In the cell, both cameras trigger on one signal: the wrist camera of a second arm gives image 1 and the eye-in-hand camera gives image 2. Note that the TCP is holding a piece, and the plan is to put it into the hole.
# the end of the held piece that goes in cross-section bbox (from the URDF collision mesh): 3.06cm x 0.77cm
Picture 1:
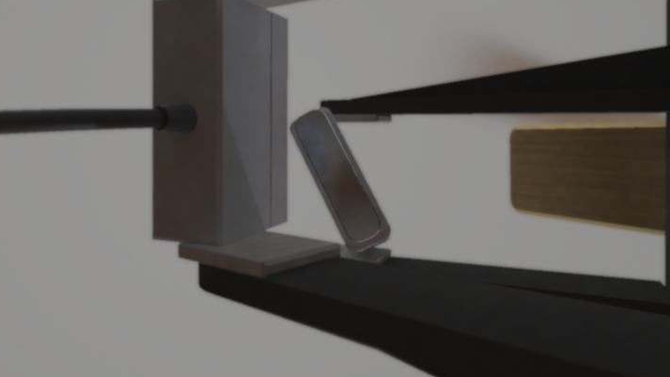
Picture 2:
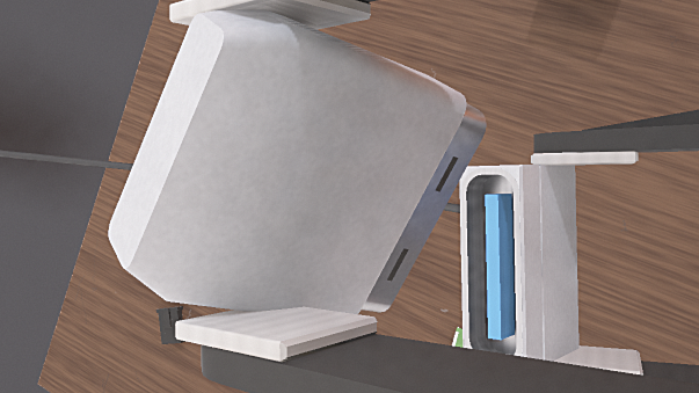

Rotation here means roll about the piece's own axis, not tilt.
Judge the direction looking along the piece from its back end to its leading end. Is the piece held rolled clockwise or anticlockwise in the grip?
Clockwise
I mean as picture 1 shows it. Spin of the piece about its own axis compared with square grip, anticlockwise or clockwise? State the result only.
Anticlockwise
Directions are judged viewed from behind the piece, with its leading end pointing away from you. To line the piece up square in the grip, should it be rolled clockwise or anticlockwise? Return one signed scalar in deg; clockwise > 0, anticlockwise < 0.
-27.5
